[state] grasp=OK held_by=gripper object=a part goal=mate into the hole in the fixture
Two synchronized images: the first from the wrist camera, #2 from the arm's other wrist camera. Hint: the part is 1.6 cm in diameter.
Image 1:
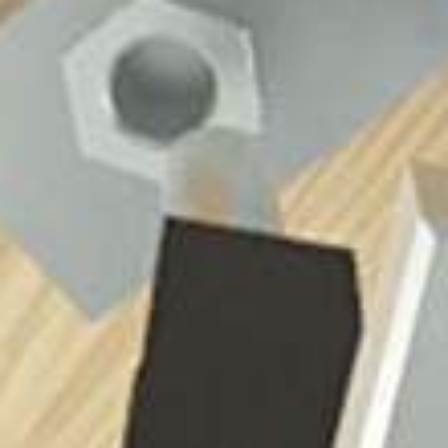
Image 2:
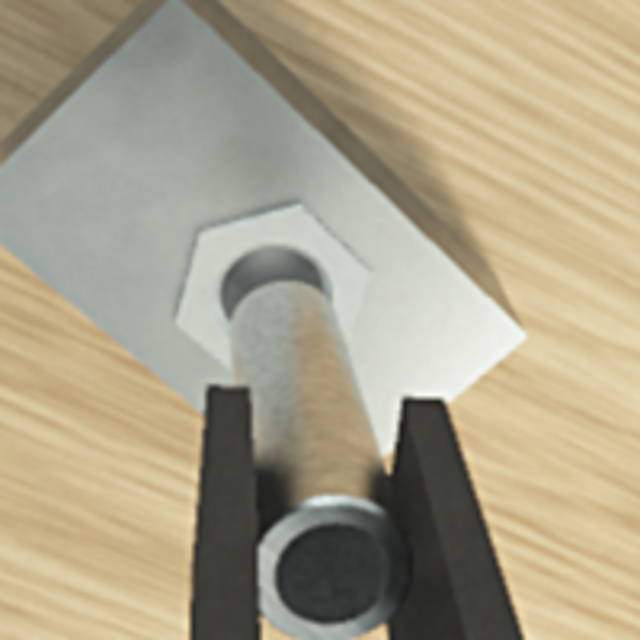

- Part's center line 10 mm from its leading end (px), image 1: (221, 206)
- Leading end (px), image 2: (284, 334)
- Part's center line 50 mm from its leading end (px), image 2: (322, 528)
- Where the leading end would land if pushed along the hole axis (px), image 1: (222, 101)
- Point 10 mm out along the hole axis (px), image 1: (158, 114)
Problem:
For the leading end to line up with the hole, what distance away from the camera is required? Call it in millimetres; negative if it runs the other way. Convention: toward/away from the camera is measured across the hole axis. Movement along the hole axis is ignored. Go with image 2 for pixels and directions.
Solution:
9.8
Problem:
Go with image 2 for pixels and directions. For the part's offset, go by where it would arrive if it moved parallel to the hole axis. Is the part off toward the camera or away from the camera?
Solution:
toward the camera
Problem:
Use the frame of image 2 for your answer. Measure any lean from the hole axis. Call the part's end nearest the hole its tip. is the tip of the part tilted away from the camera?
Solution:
yes
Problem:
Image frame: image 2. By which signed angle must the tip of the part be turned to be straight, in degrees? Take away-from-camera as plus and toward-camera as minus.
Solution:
-6°
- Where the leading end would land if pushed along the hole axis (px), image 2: (275, 244)
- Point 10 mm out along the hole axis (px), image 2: (275, 326)
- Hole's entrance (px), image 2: (272, 298)
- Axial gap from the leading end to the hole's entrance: 30.7 mm
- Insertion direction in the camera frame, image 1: [-0.01, -0.34, 0.94]
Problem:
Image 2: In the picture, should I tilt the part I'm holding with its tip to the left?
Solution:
No
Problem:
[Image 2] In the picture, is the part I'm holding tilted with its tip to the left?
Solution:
Yes
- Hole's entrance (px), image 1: (163, 93)
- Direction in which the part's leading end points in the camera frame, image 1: [-0.11, -0.37, 0.92]
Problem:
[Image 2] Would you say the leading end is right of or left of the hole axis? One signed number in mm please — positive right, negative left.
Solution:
1.3
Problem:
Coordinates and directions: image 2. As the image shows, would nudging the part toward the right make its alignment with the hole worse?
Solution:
Yes
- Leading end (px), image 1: (216, 175)
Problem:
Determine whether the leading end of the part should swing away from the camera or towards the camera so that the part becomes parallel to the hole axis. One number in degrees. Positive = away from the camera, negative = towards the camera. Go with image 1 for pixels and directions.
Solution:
1
